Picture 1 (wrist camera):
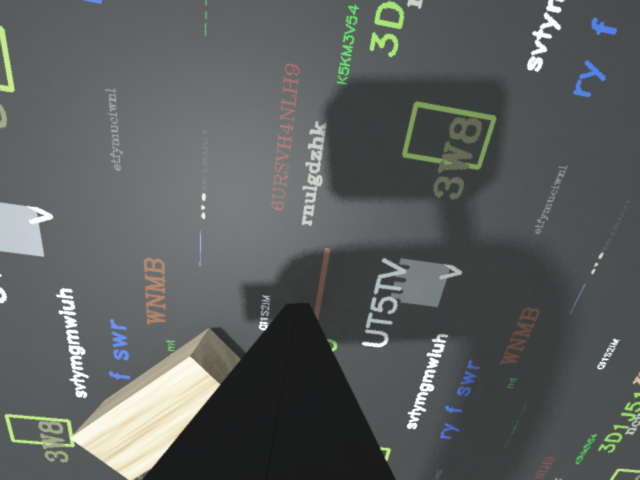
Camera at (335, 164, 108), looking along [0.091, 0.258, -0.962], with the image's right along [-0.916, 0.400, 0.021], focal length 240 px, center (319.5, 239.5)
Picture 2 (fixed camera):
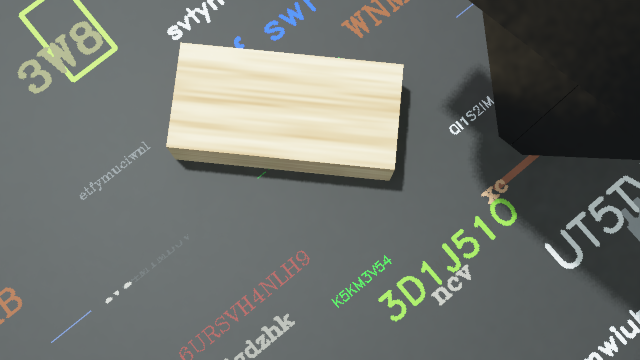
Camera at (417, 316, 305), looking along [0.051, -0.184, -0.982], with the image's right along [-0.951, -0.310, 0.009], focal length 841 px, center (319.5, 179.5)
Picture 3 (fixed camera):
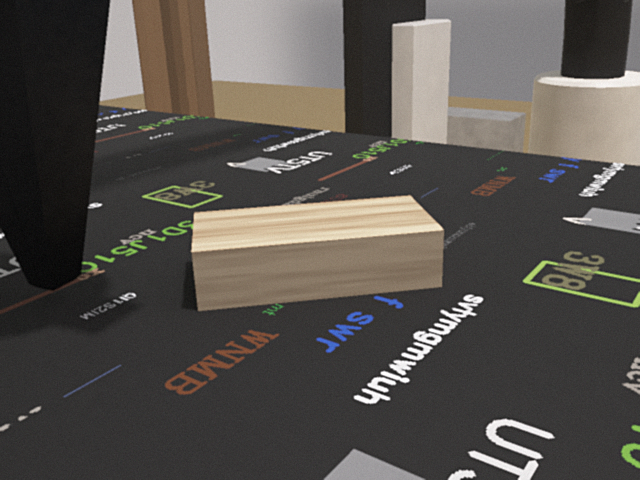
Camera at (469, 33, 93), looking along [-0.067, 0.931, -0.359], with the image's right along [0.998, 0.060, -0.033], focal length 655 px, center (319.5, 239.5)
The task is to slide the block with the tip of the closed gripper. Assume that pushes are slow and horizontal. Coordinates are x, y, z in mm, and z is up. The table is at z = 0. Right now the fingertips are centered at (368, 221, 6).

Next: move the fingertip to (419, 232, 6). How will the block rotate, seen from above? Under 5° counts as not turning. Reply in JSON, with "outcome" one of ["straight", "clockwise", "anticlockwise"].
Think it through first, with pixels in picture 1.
The push goes from (298, 312) to (219, 364).
In picture 1, it goes mostly left.
The center of mass is at (169, 404). Projected to the push's height, it's at (174, 397).
The push's line passes through the center of mass.
Pushing left, through the center of mass, slides it with almost no turn.
Answer: {"outcome": "straight"}

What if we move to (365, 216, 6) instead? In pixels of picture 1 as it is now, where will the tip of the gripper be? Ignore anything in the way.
(300, 301)
